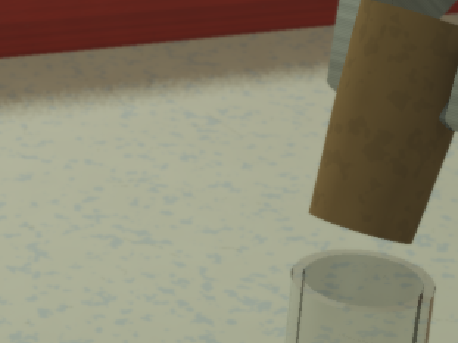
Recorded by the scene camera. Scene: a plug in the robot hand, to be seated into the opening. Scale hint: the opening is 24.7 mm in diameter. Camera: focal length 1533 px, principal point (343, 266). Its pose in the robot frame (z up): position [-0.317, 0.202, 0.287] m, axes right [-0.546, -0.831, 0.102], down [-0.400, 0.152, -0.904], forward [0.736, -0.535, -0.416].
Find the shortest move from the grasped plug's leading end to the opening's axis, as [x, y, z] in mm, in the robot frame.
[1.6, -3.5, 0.0]
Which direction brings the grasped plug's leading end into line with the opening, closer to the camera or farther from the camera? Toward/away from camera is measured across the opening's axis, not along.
farther
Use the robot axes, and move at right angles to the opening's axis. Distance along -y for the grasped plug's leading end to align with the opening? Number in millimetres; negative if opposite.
3.5
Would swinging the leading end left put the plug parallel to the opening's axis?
no
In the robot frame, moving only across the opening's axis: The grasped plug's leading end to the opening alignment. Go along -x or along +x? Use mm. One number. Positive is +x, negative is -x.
1.6
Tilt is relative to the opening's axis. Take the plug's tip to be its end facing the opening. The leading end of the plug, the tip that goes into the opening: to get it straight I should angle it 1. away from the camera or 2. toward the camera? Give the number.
1
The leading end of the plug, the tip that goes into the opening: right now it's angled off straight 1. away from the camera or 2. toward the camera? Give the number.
2
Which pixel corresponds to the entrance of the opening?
(363, 279)
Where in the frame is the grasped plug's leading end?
(360, 228)
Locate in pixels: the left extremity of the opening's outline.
(303, 272)
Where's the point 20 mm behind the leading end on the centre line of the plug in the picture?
(390, 130)
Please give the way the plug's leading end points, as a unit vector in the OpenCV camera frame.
[-0.29, 0.95, 0.11]
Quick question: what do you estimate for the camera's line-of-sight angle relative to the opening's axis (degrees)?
65
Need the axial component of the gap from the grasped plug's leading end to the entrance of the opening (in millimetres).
12.6
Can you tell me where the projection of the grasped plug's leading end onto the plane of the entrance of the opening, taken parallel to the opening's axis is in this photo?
(353, 285)
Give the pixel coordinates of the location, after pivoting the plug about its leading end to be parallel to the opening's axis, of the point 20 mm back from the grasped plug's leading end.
(371, 132)
